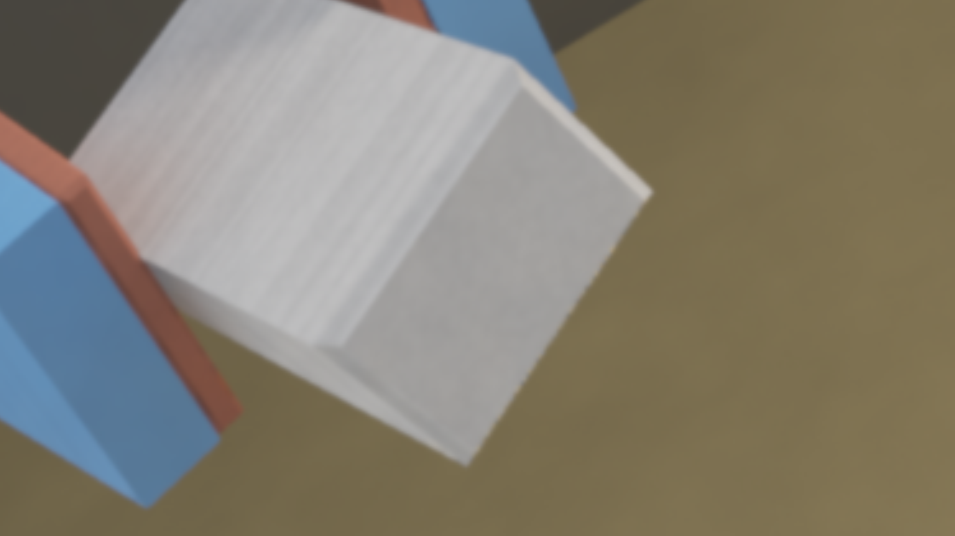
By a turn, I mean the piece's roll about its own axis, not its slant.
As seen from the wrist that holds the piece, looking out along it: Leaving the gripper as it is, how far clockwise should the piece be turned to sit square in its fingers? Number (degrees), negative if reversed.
-14
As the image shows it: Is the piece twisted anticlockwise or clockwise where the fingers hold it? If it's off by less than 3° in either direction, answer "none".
Anticlockwise
